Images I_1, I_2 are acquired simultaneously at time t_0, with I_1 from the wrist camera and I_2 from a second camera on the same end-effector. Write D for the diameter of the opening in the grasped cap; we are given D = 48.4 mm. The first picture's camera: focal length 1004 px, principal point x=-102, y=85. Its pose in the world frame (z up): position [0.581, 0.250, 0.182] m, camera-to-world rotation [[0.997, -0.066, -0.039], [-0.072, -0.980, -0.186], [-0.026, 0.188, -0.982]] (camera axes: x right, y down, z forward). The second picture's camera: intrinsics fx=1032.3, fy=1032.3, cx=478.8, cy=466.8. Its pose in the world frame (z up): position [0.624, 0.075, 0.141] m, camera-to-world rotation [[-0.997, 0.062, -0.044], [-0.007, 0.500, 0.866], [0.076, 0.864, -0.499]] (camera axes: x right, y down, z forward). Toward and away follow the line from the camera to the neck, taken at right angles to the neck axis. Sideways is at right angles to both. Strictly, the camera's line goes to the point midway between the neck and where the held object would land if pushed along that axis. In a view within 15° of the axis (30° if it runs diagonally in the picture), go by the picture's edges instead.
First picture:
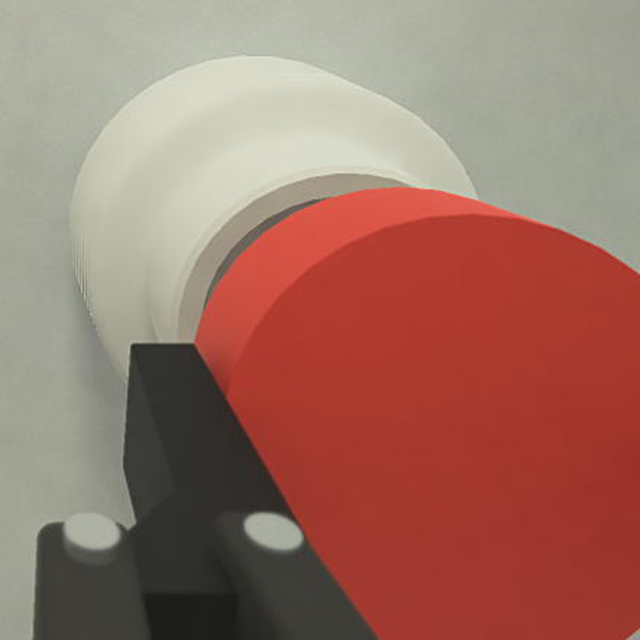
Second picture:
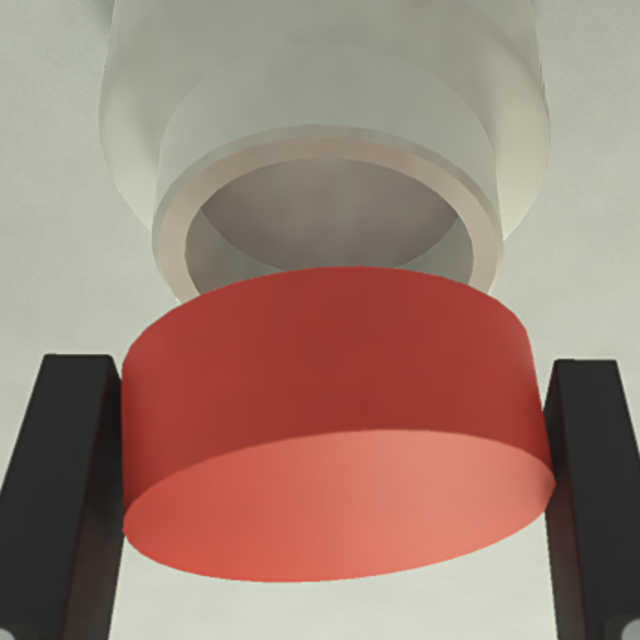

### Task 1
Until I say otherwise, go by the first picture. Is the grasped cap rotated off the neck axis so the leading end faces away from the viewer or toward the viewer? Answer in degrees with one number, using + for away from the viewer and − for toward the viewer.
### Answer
9
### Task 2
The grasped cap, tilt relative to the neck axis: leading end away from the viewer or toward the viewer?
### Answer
away
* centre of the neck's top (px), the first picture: x=336, y=325
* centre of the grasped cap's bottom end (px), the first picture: x=396, y=388
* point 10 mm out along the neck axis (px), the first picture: x=366, y=356
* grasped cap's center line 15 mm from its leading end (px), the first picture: x=448, y=435
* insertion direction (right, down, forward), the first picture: [0.03, -0.19, 0.98]
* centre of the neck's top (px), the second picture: x=332, y=265
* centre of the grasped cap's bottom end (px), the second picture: x=332, y=377
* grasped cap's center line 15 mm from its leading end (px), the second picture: x=343, y=485
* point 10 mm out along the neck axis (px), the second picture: x=332, y=323
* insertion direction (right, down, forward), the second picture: [-0.08, -0.86, 0.50]
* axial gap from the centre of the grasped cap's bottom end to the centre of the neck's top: 0.0188 m
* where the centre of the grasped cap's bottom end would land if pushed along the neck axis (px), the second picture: x=332, y=265
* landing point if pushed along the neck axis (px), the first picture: x=336, y=325
